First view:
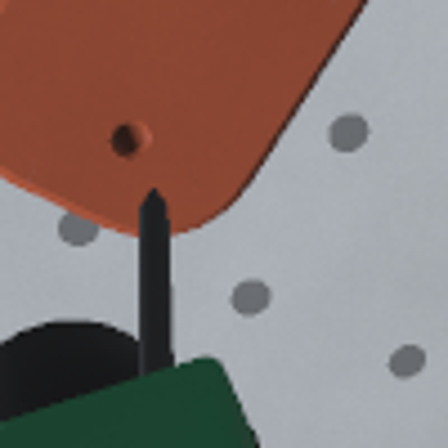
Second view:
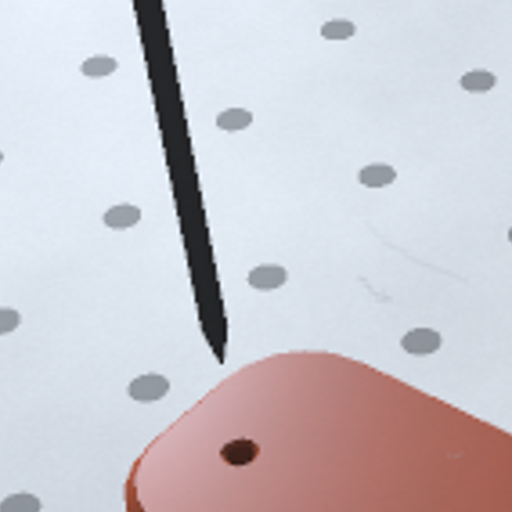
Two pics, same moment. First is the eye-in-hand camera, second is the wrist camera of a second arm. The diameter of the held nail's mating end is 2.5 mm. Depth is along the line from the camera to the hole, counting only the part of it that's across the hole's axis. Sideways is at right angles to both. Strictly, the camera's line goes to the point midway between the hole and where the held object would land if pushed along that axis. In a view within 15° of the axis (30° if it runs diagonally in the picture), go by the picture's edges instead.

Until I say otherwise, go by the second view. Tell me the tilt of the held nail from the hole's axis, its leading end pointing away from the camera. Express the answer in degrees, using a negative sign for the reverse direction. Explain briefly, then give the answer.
Leading end at (221, 363)
30 mm back along its center line: (160, 61)
If it were straight, that would be at (166, 93)
The difference has a component of 37.6 px away from the camera
At about 7.0 px/mm, that's 37.6 / 7.0 = 5.4 mm
Its back end leans asin(5.4 / 30) = 10° that way, so its leading end points toward the camera
Final answer: -10
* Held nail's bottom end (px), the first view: (153, 189)
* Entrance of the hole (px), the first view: (131, 139)
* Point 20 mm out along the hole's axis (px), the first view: (172, 231)
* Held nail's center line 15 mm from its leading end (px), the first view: (155, 277)
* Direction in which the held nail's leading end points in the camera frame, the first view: [-0.02, -0.48, 0.88]
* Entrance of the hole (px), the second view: (239, 452)
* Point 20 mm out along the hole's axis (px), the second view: (207, 292)
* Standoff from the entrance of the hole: 11.5 mm
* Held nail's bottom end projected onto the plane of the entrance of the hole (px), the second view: (240, 452)
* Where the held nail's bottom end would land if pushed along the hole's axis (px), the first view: (131, 139)
